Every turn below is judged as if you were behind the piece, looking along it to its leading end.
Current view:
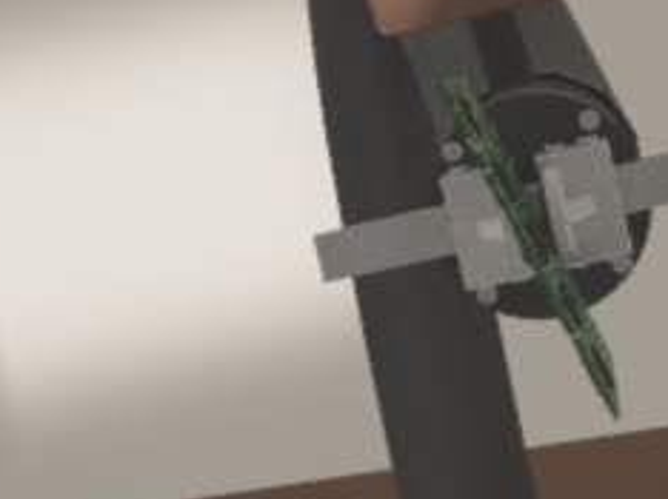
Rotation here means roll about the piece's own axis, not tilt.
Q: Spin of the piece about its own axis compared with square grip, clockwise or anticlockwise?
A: clockwise
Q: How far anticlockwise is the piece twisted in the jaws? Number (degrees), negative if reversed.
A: -15
